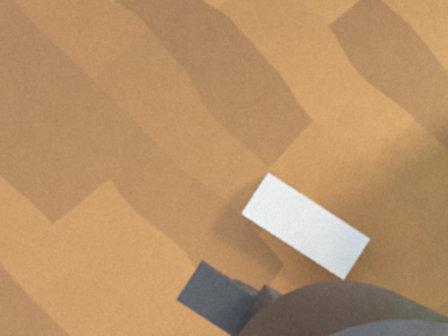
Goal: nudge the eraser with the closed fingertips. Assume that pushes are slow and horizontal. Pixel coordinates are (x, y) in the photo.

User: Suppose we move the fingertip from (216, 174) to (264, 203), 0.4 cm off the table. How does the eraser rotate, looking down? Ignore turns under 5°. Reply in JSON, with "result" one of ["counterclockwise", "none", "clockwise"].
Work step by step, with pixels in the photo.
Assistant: In the photo, it goes mostly right.
The center of mass is at (304, 226).
The push's line passes through the center of mass.
Pushing right, through the center of mass, slides it with almost no turn.
Answer: {"result": "none"}
